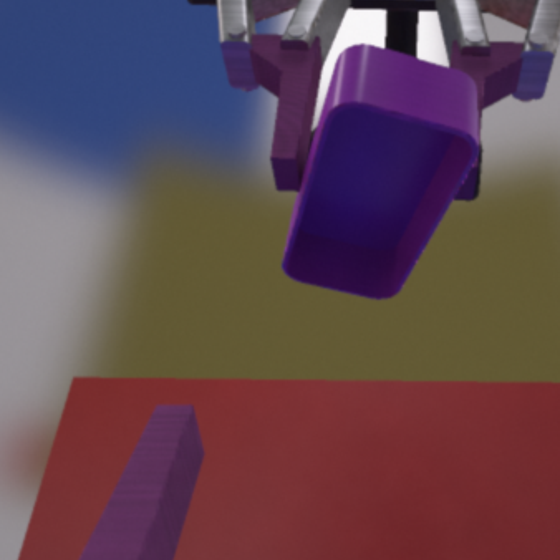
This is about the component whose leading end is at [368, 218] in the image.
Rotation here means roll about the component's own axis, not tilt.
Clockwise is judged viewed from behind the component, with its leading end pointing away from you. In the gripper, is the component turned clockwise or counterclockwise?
counterclockwise
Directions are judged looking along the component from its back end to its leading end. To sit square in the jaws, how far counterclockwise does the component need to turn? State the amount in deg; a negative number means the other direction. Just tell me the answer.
-17
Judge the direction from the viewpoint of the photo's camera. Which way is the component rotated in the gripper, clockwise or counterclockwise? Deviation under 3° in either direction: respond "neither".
clockwise
